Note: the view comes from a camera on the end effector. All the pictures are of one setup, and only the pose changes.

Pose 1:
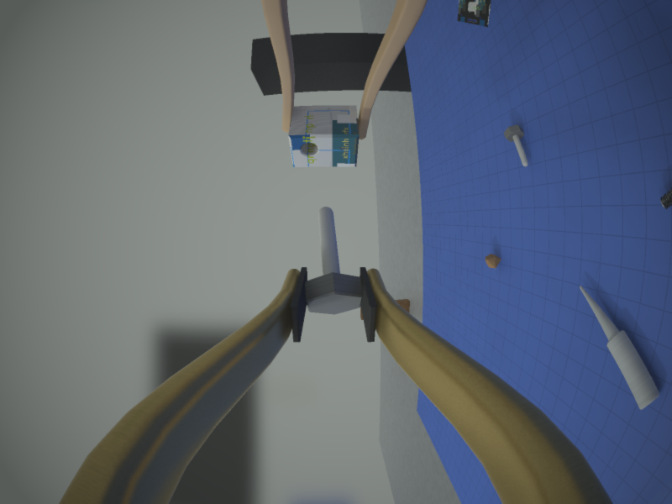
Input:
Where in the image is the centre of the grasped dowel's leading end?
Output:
(325,208)

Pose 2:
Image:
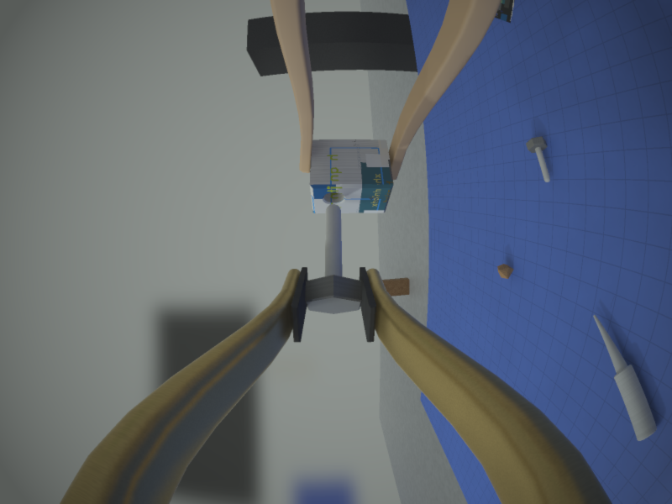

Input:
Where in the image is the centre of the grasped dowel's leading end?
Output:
(333,205)

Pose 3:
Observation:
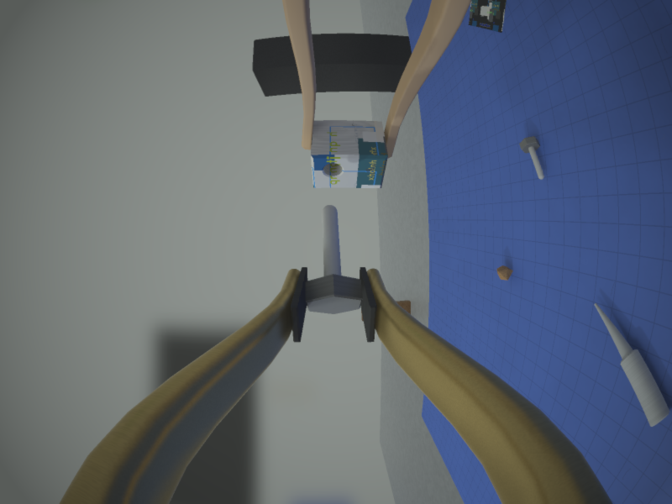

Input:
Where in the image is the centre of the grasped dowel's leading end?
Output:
(329,206)

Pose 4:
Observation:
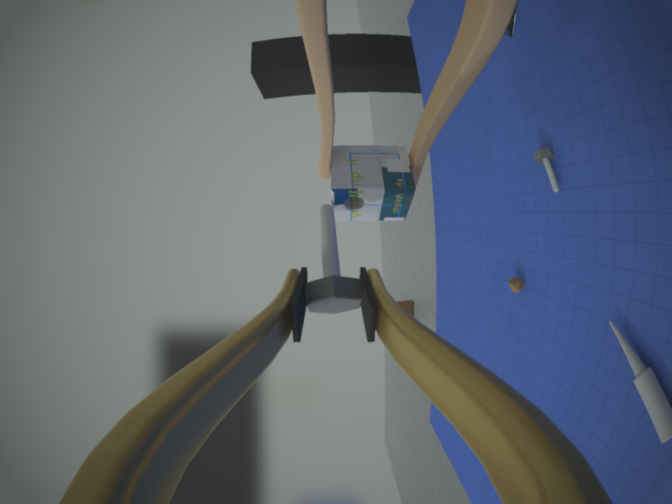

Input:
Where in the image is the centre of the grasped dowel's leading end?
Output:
(325,205)

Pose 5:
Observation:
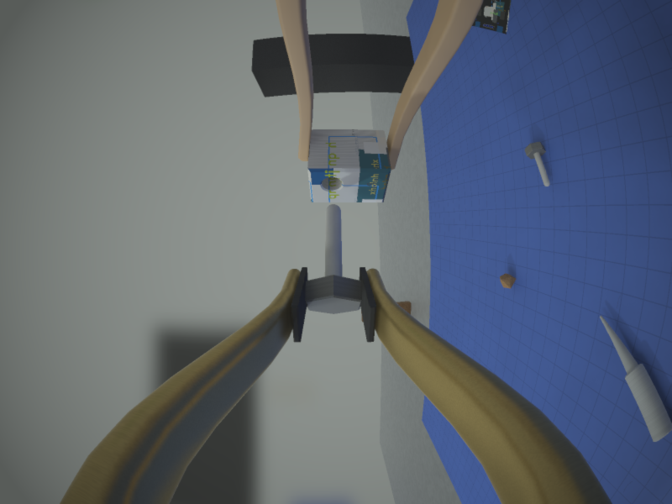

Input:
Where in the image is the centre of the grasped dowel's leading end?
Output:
(333,205)

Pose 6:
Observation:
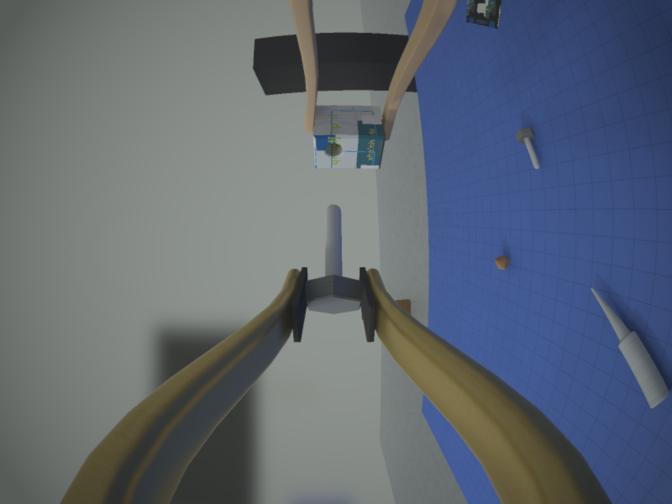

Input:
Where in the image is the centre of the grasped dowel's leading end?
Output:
(333,205)

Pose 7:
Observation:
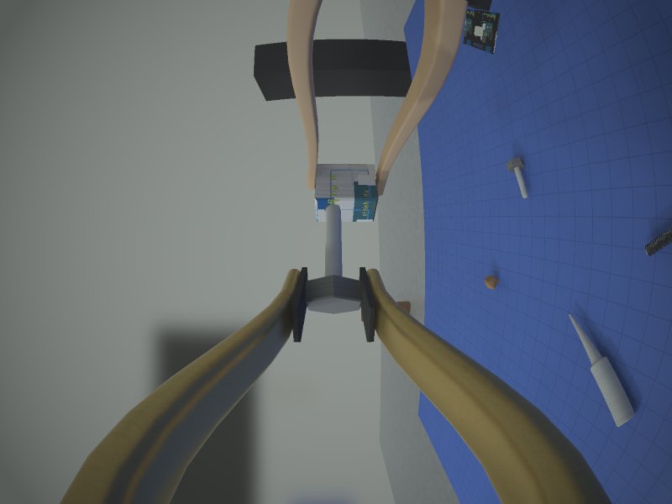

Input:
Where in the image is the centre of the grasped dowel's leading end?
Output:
(333,205)
